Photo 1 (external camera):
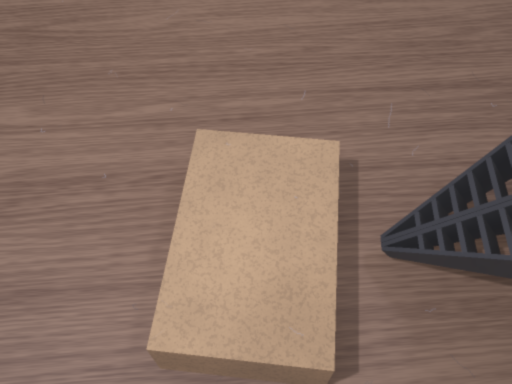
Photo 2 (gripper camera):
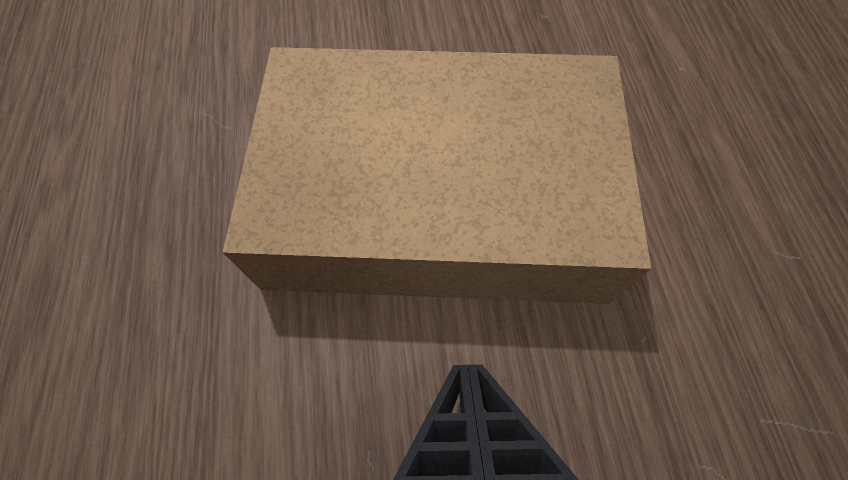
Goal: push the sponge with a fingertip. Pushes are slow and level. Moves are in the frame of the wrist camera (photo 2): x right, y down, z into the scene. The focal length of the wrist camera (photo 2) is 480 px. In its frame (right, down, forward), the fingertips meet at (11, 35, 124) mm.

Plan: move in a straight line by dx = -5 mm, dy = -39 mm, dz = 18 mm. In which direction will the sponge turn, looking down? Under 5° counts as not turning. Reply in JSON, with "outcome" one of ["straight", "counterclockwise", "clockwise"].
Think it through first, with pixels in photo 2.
The push goes from (467, 377) to (446, 228).
In photo 2, it goes mostly up.
The center of mass is at (437, 173). Projected to the push's height, it's at (437, 183).
The push's line passes through the center of mass.
Pushing up, through the center of mass, slides it with almost no turn.
Answer: {"outcome": "straight"}
